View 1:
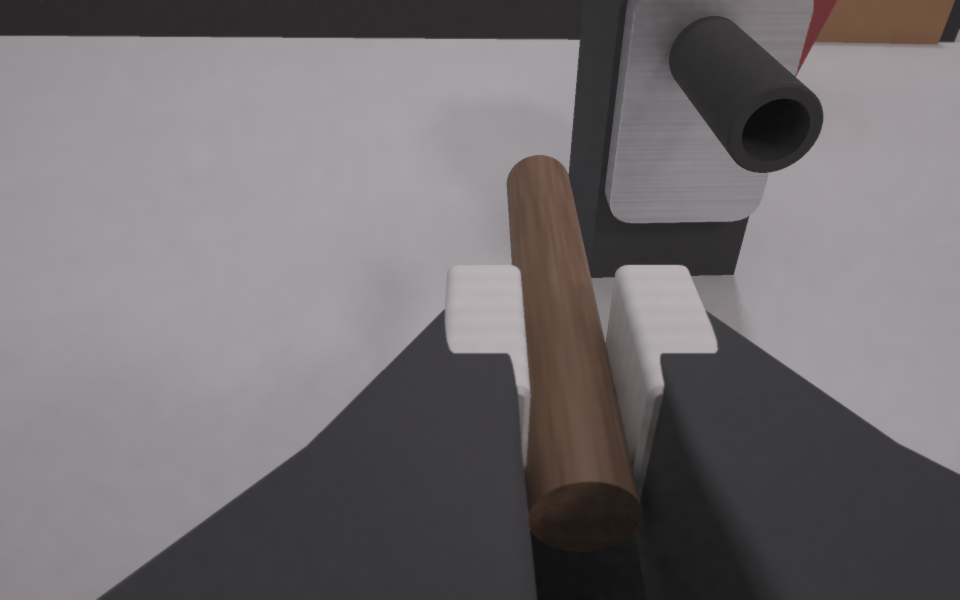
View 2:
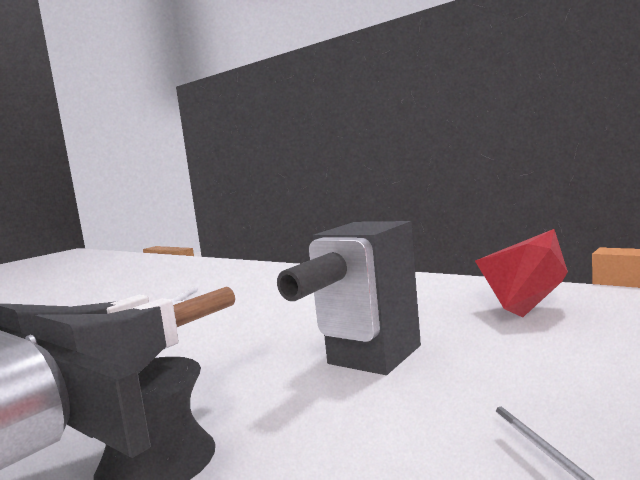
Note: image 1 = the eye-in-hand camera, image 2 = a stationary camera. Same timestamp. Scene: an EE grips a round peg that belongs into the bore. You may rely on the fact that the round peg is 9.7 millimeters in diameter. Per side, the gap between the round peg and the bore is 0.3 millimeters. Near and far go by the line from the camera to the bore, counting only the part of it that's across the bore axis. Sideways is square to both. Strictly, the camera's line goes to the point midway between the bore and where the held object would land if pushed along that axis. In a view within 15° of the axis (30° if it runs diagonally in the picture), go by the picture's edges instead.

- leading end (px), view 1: (537, 183)
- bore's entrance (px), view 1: (775, 131)
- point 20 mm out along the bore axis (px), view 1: (832, 194)
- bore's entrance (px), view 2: (288, 286)
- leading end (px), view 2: (228, 296)
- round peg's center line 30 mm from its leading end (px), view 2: (175, 315)
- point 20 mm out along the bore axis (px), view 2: (257, 299)
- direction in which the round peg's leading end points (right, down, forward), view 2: [0.61, -0.19, 0.77]
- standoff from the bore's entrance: 0.0028 m
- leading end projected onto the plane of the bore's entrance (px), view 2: (232, 294)
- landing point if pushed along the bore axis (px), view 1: (536, 175)
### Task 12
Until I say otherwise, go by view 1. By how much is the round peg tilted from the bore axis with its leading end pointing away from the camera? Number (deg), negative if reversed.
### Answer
1
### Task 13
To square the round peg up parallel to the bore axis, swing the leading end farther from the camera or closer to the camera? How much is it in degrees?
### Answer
closer, 1°
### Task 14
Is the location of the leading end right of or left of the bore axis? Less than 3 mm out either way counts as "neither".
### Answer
left
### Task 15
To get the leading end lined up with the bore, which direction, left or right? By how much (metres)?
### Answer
right, 0.0342 m
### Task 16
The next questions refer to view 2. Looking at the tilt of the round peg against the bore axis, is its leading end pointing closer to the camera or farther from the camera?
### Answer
closer
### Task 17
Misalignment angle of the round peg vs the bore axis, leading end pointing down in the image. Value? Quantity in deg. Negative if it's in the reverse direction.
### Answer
1
